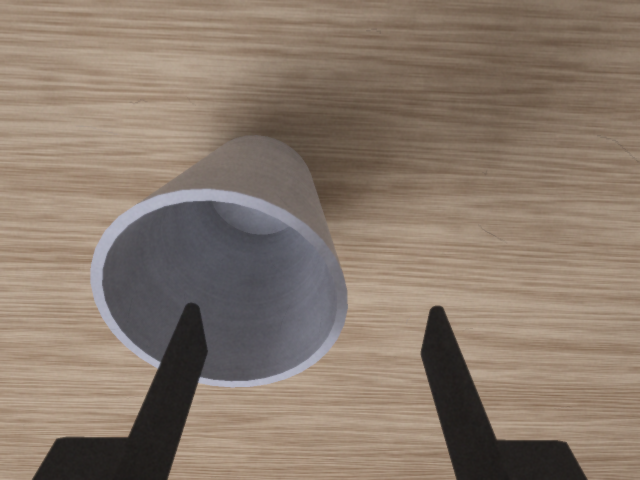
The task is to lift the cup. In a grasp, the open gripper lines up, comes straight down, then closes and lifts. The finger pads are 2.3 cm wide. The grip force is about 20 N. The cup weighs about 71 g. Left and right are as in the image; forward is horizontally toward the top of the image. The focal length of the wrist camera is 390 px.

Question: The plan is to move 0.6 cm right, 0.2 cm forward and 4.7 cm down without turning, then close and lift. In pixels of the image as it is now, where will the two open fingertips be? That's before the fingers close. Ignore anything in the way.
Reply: (246, 244) and (412, 246)

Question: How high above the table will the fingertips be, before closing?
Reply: 5.2 cm

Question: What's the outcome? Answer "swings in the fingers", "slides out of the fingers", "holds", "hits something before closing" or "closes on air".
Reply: holds

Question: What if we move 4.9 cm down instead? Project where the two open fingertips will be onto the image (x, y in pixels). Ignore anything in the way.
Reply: (233, 245) and (397, 247)

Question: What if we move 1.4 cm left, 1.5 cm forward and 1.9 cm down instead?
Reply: (170, 254) and (376, 257)

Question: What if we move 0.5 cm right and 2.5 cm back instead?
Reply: (229, 379) and (427, 381)

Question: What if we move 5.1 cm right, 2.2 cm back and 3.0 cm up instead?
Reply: (372, 462) and (617, 463)

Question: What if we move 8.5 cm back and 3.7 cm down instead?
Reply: (248, 398) and (384, 399)

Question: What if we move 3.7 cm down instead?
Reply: (227, 262) and (402, 264)

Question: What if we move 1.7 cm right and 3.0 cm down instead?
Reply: (269, 271) and (450, 274)

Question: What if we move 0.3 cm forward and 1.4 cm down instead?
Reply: (213, 290) and (415, 293)
